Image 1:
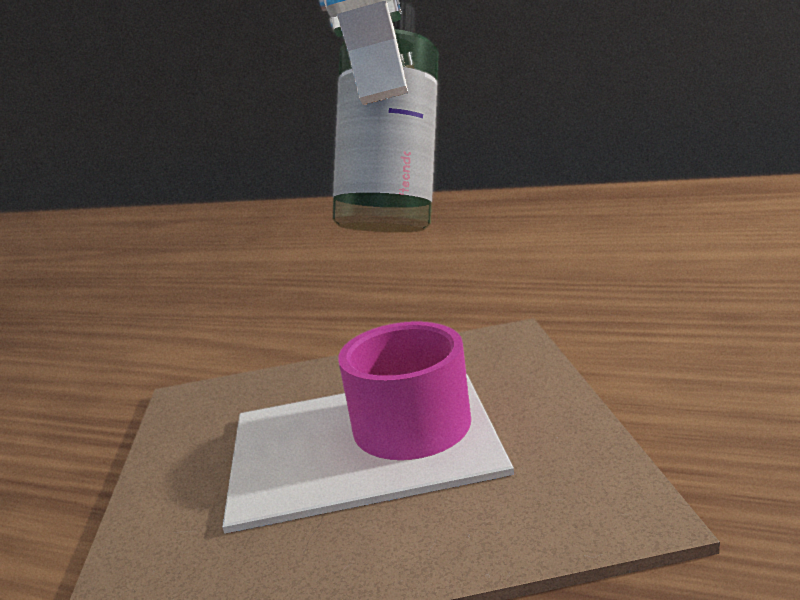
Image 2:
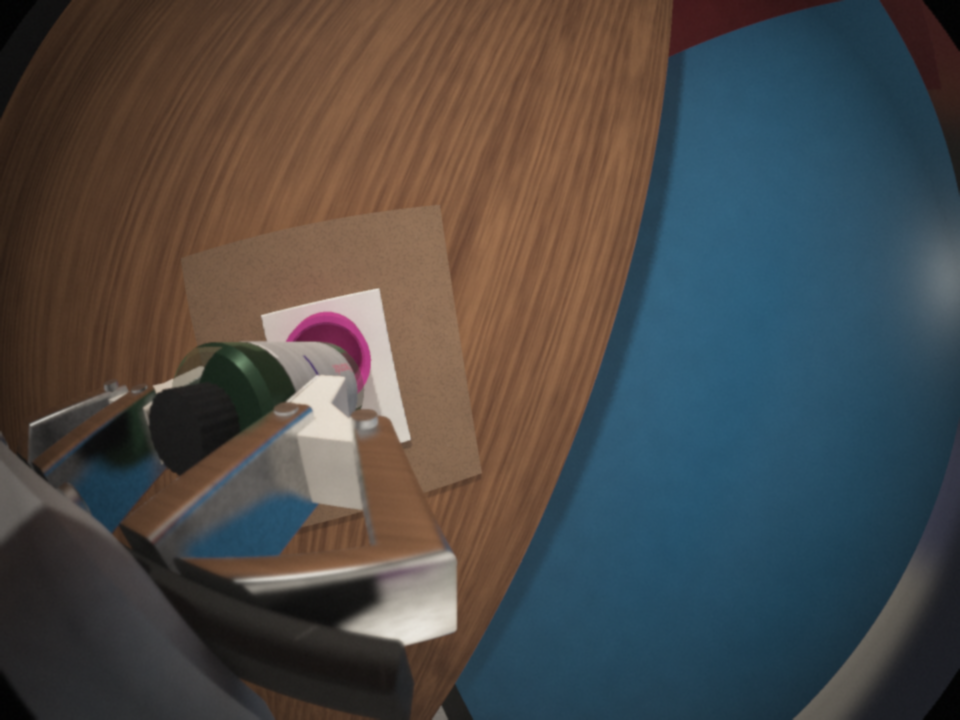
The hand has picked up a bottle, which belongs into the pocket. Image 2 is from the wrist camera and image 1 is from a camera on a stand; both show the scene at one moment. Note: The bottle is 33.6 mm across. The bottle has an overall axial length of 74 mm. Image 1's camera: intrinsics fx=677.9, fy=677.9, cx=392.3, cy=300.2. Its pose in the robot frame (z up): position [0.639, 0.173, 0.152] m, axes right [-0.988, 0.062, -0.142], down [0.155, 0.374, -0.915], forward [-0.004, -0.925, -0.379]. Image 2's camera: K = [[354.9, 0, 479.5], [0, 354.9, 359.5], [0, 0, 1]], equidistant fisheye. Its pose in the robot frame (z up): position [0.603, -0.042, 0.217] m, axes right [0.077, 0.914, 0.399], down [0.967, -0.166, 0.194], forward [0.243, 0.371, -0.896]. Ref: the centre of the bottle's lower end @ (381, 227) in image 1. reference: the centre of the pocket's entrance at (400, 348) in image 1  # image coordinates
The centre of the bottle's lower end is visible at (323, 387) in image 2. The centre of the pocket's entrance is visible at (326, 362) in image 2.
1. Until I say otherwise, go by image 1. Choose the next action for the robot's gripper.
Swing the bottle's rear end 11.4° to the left and 22.2° toward the viewer, pivoting on its leading end. Then guide it straight in.
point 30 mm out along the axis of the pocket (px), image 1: (388, 272)
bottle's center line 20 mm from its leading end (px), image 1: (383, 169)
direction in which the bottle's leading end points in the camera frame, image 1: [-0.05, 1.00, 0.00]
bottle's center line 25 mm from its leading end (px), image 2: (290, 397)
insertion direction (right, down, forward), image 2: [-0.40, -0.19, 0.90]
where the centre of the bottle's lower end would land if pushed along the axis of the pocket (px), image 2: (325, 362)
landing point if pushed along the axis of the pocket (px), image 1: (399, 348)

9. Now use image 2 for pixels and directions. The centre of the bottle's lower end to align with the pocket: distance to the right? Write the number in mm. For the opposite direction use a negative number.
+0.4
